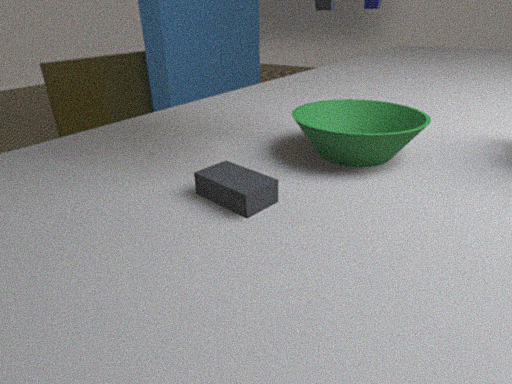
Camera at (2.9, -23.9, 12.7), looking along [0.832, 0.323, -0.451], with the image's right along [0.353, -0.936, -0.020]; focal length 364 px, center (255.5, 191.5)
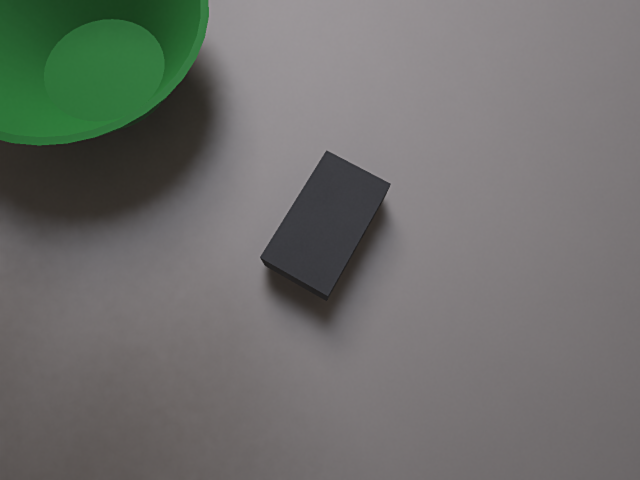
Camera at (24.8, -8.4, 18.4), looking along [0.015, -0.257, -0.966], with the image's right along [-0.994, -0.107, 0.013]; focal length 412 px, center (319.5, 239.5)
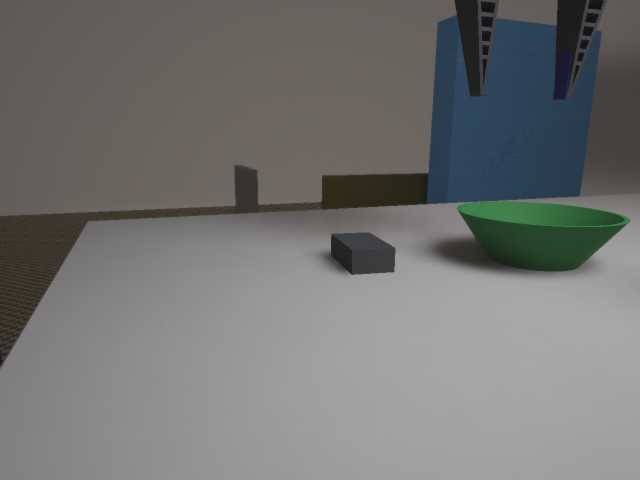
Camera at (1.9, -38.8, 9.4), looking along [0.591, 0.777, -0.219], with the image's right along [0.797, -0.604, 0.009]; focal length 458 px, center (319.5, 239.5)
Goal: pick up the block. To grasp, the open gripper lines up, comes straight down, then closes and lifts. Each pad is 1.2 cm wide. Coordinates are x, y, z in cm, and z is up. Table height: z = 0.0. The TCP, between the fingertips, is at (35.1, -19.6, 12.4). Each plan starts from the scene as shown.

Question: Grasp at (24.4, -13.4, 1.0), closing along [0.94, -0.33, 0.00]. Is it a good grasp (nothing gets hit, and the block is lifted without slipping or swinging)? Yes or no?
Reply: Yes

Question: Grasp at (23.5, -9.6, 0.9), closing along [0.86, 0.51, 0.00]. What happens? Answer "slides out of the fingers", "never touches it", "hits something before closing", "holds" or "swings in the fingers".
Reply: never touches it

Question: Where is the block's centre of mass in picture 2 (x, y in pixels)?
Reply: (326, 225)

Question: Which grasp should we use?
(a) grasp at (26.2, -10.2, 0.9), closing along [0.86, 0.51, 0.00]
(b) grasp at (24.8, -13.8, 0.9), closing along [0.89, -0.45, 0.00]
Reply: (b)

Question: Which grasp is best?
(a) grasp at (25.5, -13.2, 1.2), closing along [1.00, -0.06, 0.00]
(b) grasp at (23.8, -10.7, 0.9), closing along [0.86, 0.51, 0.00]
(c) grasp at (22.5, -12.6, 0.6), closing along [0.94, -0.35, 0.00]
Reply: (a)

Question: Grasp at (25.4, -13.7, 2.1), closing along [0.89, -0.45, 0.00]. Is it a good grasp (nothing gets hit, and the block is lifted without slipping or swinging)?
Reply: No

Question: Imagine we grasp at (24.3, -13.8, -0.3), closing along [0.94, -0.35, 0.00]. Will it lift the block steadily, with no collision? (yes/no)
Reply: no

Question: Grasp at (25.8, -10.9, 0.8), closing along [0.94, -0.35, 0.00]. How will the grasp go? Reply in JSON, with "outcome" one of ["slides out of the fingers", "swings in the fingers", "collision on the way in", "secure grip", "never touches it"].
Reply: {"outcome": "secure grip"}

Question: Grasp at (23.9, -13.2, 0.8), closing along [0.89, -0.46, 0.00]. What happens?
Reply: It's held firmly, and lifts cleanly.

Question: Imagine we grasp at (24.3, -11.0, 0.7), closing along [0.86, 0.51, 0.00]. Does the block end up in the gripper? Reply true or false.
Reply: false

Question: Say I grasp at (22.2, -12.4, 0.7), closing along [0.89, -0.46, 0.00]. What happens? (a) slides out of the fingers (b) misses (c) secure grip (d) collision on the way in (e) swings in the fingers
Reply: d
